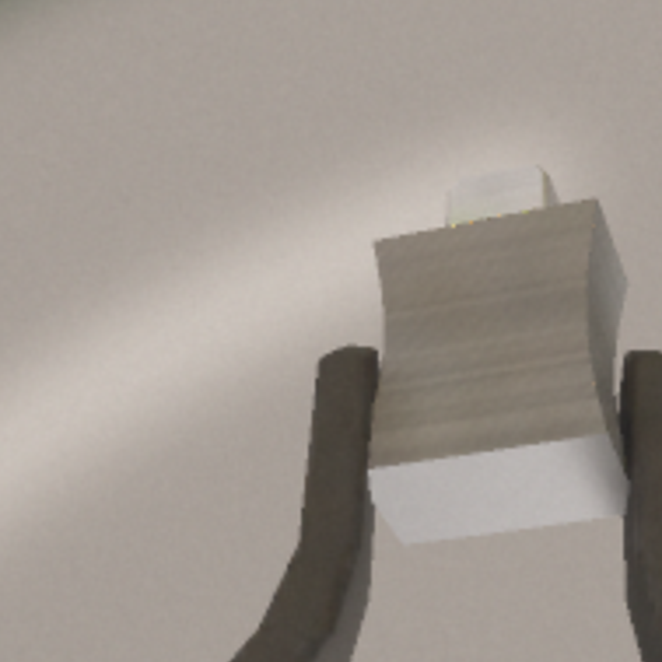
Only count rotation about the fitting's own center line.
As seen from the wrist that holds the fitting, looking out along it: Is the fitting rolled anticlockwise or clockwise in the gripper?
Anticlockwise
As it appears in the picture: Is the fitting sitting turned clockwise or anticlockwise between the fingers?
Anticlockwise
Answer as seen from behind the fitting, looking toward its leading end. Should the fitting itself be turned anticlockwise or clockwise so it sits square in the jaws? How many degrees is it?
Clockwise, 17 degrees
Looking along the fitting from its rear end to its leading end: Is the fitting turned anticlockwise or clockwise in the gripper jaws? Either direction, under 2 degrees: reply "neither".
Anticlockwise
